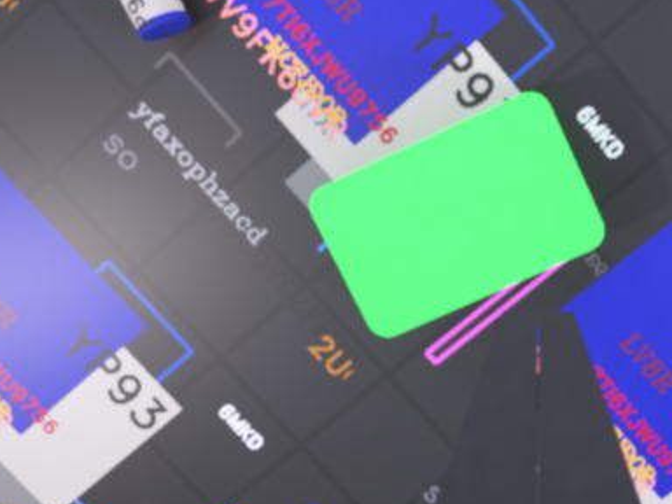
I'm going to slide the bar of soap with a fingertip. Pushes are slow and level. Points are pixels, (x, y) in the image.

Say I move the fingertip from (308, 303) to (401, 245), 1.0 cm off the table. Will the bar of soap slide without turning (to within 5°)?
Yes
